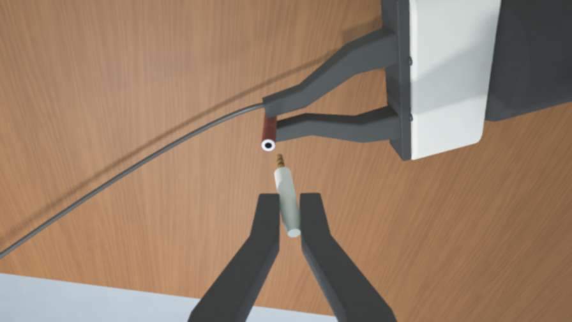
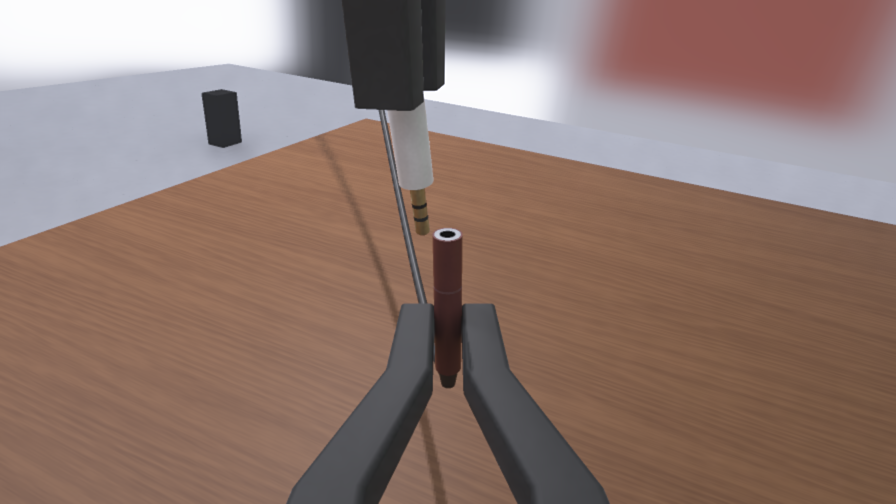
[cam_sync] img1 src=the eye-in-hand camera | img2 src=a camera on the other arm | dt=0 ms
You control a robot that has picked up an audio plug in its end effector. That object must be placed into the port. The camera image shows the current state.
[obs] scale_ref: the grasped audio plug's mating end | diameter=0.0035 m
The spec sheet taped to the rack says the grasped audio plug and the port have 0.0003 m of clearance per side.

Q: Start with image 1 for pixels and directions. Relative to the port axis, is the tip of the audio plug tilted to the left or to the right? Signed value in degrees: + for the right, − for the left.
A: -8
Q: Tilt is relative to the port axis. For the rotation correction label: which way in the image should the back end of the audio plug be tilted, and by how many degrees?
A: Left, 8°
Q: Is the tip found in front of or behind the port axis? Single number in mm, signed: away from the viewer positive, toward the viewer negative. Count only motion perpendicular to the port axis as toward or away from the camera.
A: 4.3
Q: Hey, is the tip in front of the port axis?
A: no
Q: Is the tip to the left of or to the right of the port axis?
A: right
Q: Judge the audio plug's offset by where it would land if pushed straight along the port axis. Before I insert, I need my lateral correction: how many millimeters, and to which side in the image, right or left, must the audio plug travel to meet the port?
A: 6.0 mm, left
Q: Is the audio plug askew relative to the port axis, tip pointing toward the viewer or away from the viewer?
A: toward
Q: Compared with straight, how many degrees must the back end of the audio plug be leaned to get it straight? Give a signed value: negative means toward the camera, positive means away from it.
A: -2°
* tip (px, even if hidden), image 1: (279, 155)
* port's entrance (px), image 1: (268, 145)
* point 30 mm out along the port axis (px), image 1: (265, 182)
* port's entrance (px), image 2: (447, 234)
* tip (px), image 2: (423, 232)
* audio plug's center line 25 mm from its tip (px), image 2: (410, 135)
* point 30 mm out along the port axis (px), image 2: (446, 115)
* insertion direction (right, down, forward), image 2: [0.00, 0.88, 0.48]
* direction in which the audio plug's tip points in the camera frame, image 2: [0.08, 0.81, 0.58]
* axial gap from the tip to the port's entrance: 2.7 mm
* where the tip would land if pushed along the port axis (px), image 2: (423, 242)
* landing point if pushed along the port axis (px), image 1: (279, 152)
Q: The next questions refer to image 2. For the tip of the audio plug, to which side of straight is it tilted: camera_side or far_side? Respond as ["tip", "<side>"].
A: ["tip", "far_side"]
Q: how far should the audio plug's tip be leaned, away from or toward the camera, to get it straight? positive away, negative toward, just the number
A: -7°
